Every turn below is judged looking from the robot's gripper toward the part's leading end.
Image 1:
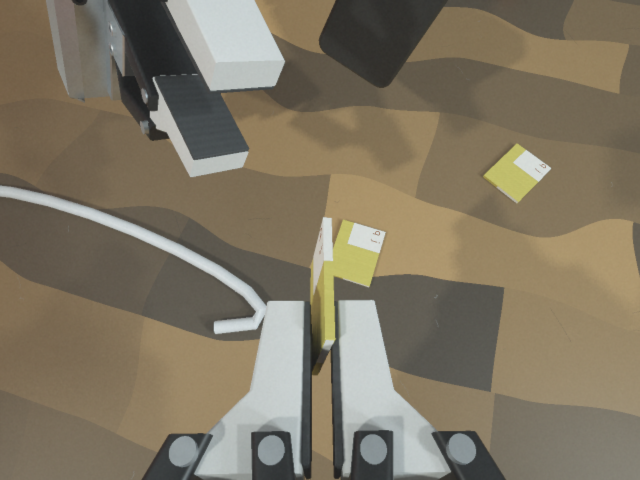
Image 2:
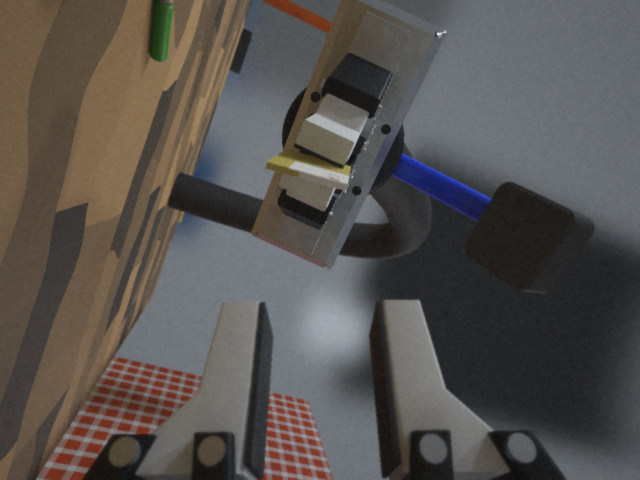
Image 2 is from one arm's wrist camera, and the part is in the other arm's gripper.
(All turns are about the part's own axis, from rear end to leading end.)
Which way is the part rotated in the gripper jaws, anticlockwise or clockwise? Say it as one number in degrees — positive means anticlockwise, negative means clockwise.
-9
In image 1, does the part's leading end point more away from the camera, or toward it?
away
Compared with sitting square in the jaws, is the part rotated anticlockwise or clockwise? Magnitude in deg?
clockwise, 9°
